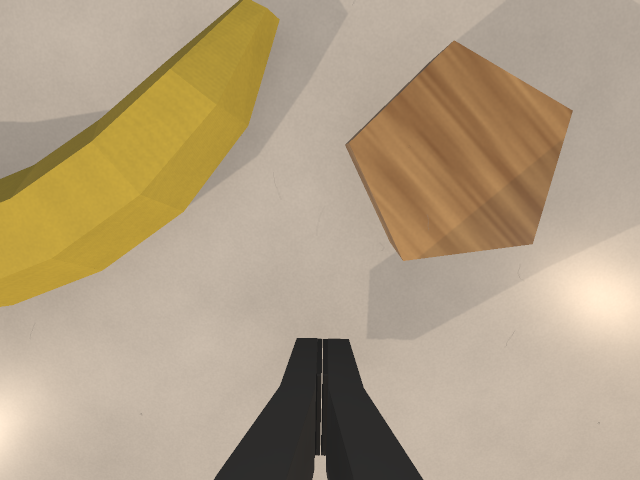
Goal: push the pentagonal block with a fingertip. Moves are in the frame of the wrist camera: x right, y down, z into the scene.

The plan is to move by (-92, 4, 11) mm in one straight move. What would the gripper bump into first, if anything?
Nothing

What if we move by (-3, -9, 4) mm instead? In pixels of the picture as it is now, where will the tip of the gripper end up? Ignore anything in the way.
(310, 339)
